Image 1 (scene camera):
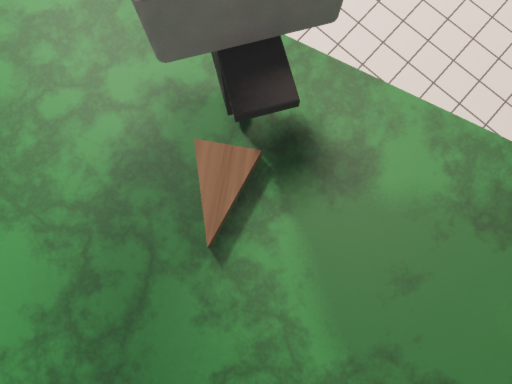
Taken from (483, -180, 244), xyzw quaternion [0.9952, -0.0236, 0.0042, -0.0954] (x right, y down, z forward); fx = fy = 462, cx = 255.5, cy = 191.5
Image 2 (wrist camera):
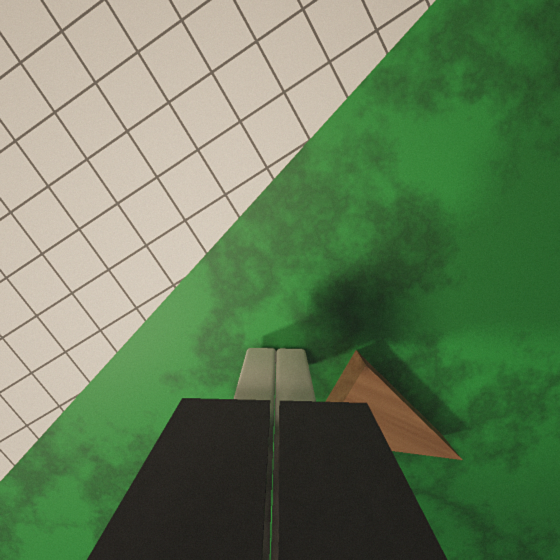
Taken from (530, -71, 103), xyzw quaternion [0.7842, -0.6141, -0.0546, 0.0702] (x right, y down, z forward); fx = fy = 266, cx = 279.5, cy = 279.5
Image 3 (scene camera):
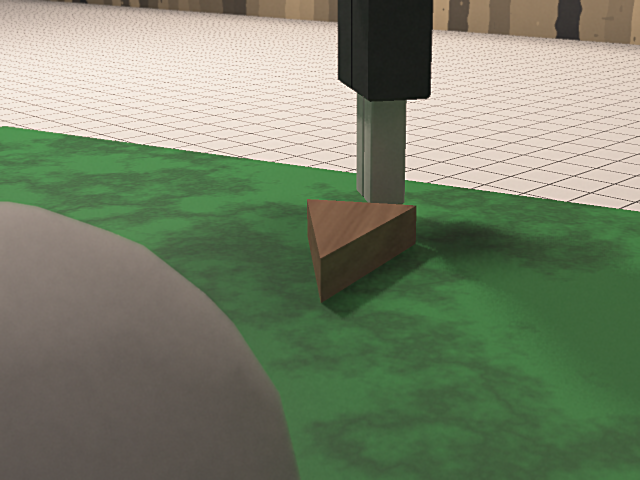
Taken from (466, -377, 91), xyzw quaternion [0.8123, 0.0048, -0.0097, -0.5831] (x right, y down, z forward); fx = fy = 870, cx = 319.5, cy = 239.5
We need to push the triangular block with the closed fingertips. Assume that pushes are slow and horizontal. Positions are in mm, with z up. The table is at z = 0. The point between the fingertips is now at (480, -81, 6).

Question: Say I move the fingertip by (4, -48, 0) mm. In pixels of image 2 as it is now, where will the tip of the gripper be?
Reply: (395, 380)

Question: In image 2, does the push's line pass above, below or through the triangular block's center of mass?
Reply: Above it

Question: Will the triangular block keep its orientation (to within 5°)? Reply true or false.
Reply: false

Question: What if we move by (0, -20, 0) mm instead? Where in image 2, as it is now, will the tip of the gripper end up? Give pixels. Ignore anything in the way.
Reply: (323, 372)
